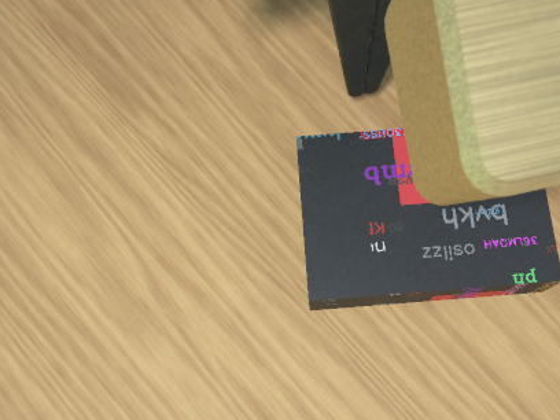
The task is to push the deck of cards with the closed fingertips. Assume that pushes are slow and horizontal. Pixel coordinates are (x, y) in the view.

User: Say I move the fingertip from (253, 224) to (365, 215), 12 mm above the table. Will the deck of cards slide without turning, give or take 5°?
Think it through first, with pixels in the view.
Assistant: In the view, it goes mostly right.
The center of mass is at (420, 215). Projected to the push's height, it's at (422, 211).
The push's line passes through the center of mass.
Pushing right, through the center of mass, slides it with almost no turn.
Answer: Yes.
